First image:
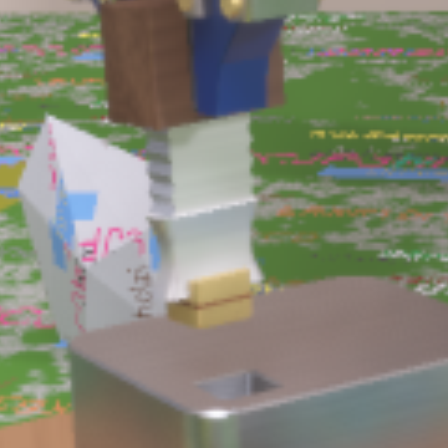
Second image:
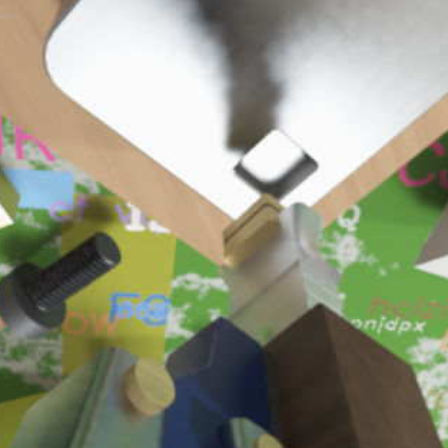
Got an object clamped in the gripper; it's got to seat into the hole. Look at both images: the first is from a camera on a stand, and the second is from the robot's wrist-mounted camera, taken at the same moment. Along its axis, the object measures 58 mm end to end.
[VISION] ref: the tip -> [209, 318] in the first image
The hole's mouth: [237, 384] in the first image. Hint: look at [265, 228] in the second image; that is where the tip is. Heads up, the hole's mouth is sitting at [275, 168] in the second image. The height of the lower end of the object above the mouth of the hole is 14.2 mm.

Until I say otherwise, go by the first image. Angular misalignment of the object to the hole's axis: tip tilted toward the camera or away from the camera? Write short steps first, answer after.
If it were straight, the object would be seen about 73° from end-on
It's seen about 76° from end-on
Its back end leans 76 - 73 = 3° away from the camera, so its tip points toward the camera
So: Toward

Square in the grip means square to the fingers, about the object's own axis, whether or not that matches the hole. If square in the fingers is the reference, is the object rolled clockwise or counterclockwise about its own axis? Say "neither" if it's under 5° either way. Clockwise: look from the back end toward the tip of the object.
neither

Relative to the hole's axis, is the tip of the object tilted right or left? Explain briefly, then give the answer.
Tip at [209, 318]
30 mm back along its center line: [199, 155]
If it were straight, that would be at [203, 156]
The difference has a component of 4.5 px left
At about 5.54 px/mm, that's 4.5 / 5.54 = 0.8 mm
Its back end leans asin(0.8 / 30) = 2° that way, so its tip points right
So: Right

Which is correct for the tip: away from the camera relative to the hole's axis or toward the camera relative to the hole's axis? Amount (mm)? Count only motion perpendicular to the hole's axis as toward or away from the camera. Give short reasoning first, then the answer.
The first image: tip at [209, 318], hole at [237, 384]
The second image: tip at [265, 228], hole at [275, 168]
Let g be the gap along the axis, d the offset away from the first image's camera, and s the offset to the right in the first image
s ≈ -4.8 mm
In the first image it looks 12.5 mm out along the axis: 0.95 g + 0.32 d = 12.5
In the second image it looks 10.3 mm out along the axis: 0.55 g - 0.83 d - 0.01 s = 10.3
Solving: g = 14.2 mm, d = -3.0 mm
So: Toward, 3.0 mm

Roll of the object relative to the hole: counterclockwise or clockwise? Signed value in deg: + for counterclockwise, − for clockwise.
2

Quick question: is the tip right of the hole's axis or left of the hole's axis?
Left

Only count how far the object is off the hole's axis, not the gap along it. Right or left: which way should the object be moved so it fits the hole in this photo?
right

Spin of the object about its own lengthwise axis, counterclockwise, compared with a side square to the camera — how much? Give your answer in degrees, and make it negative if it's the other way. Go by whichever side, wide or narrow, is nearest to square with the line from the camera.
31
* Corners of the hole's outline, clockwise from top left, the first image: [192, 382], [249, 369], [282, 386], [225, 399]
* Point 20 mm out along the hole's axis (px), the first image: [234, 282]
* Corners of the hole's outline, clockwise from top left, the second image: [231, 171], [276, 130], [319, 166], [274, 204]
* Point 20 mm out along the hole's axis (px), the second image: [292, 229]
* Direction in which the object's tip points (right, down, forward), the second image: [0.00, -0.51, 0.86]
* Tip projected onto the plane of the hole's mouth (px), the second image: [256, 186]
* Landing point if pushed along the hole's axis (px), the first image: [212, 390]

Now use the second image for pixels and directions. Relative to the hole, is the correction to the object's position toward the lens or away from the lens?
Toward the lens

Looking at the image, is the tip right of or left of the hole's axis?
Left
